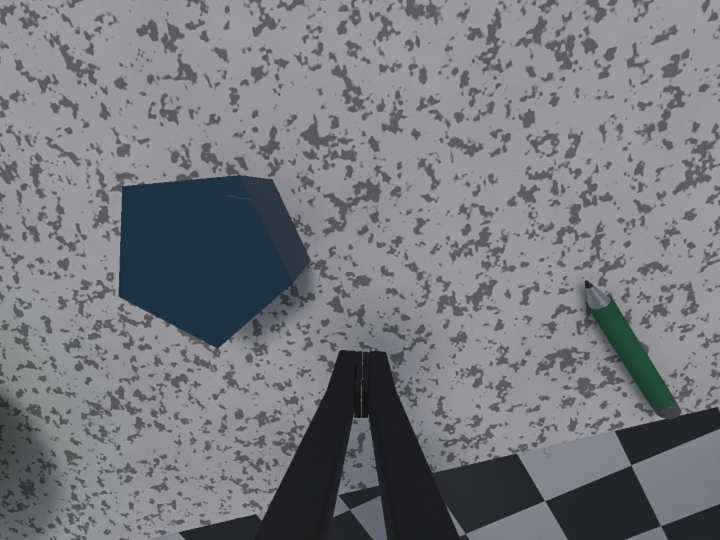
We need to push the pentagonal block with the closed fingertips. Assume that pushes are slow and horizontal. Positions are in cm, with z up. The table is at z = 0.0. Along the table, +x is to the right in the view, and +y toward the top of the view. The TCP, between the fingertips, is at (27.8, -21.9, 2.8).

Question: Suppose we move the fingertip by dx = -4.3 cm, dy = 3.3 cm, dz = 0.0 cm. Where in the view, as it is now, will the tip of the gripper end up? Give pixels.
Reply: (254, 287)

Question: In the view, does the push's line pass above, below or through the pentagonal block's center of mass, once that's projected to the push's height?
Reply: Through it

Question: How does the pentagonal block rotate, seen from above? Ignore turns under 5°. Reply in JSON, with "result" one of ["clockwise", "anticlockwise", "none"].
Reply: {"result": "none"}
